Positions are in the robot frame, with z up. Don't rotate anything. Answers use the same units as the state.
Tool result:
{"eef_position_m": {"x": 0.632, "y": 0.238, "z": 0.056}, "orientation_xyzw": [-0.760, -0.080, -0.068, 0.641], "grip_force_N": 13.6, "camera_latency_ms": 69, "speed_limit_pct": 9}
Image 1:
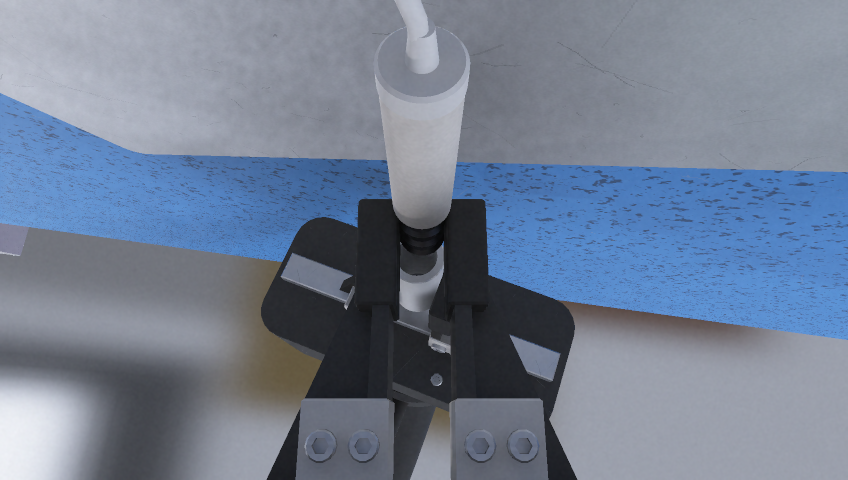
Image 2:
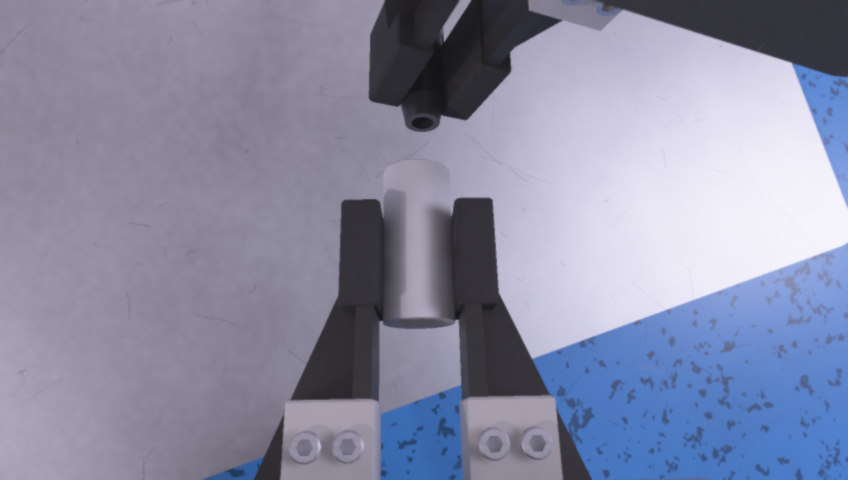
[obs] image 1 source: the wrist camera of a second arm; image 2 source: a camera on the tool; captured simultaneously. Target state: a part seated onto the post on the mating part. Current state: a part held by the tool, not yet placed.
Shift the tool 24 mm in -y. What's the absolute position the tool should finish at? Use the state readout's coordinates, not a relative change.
{"x": 0.632, "y": 0.214, "z": 0.056}
